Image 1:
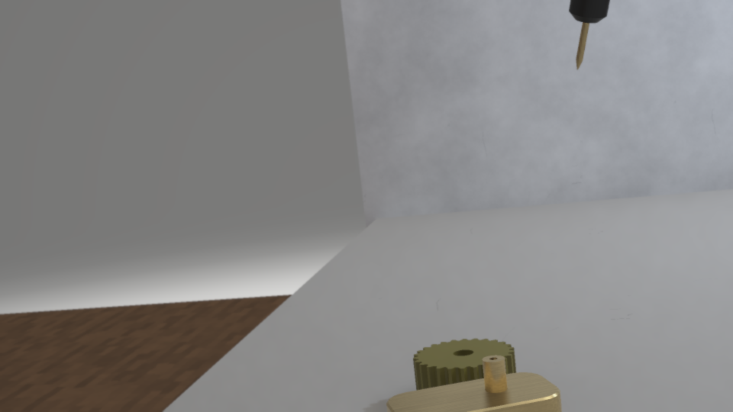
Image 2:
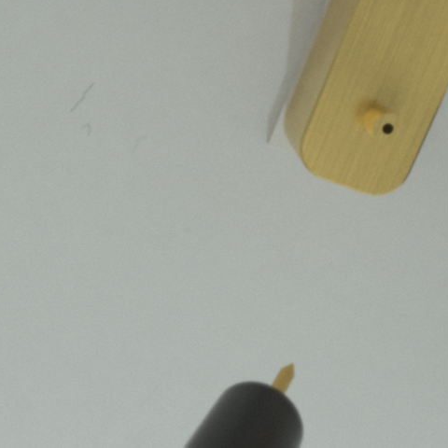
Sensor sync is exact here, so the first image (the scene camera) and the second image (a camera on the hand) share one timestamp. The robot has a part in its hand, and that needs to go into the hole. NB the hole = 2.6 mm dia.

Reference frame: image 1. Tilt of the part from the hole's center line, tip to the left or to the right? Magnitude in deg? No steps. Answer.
Left, 13°

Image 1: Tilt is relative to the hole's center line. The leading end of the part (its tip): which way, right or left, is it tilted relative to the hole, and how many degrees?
Left, 13°

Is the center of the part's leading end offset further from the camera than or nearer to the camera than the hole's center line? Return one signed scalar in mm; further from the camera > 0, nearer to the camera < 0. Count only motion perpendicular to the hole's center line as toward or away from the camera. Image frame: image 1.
-16.8

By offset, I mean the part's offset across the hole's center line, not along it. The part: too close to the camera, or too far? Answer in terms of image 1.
Too close

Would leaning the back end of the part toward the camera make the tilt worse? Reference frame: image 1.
Yes

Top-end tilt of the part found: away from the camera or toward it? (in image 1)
The top end is tilted 18° toward the camera.

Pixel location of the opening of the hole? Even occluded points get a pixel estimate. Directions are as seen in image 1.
(493, 358)

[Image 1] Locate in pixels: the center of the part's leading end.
(577, 69)

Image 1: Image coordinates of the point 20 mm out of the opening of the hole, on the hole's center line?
(487, 298)

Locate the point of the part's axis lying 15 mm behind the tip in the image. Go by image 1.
(586, 18)

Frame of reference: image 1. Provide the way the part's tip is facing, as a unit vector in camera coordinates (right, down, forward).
[-0.07, 0.89, 0.45]

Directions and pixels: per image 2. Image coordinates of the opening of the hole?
(387, 128)

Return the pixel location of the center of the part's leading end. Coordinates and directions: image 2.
(292, 364)

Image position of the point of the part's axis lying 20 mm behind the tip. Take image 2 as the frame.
(249, 439)

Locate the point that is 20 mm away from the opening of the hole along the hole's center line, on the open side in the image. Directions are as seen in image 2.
(412, 148)

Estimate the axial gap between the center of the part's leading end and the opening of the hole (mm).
88.9 mm

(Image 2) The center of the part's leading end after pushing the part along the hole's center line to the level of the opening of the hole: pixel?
(238, 185)

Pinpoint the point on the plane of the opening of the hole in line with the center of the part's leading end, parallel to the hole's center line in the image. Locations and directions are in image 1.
(601, 369)
